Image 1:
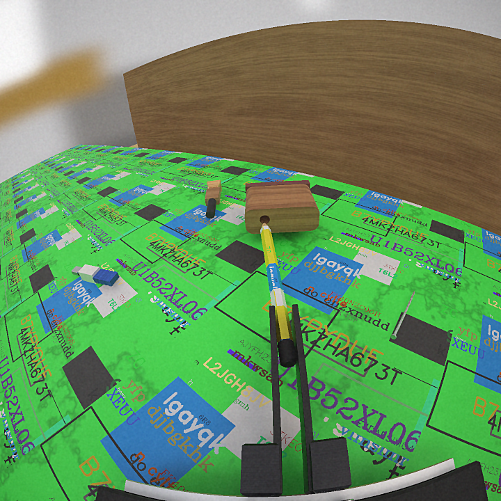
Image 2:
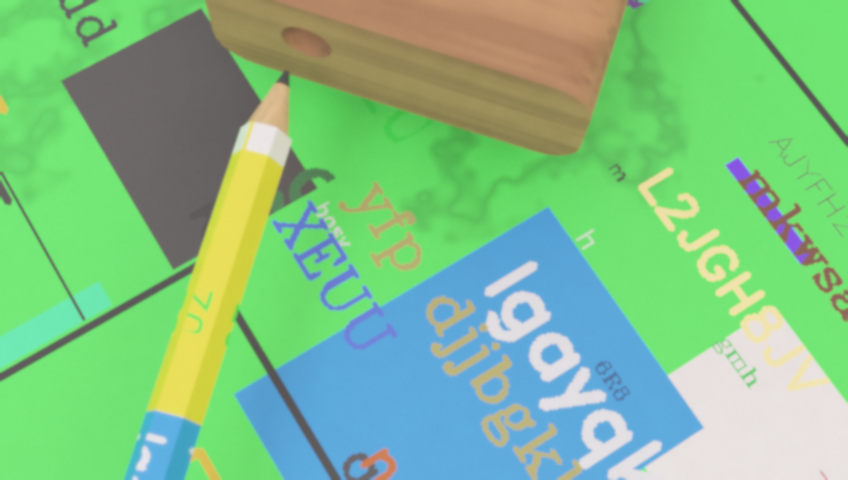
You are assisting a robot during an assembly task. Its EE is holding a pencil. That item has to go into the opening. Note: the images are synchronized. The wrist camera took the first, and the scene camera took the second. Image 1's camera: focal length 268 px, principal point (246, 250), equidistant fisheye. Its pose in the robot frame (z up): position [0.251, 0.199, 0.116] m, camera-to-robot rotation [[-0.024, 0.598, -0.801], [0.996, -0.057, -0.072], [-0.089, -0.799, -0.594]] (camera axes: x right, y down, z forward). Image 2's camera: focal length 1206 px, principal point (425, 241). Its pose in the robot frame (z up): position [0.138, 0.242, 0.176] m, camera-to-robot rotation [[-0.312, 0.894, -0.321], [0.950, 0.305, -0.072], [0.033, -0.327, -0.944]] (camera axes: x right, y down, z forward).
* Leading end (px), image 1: (263, 222)

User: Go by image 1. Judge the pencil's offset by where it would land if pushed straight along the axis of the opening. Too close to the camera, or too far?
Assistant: Too close.

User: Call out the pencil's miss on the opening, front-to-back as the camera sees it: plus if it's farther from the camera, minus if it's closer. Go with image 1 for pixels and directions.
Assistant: -1 mm
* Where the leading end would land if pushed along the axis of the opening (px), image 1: (263, 218)

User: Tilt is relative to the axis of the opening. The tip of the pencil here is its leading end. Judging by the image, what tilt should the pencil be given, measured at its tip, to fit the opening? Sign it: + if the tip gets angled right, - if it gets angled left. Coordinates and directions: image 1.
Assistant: 4°

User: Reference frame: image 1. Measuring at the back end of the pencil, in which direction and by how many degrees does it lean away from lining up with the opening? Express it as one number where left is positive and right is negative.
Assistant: -4°
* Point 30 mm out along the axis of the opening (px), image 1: (266, 239)

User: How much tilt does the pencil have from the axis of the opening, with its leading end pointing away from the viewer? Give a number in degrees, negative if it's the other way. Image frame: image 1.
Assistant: 0
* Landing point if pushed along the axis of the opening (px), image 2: (300, 37)
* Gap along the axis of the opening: 7 mm
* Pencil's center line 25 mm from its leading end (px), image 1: (267, 239)
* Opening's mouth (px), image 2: (306, 42)
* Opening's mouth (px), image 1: (264, 219)
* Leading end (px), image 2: (286, 71)
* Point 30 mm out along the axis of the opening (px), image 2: (239, 205)
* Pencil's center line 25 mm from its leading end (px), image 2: (240, 212)
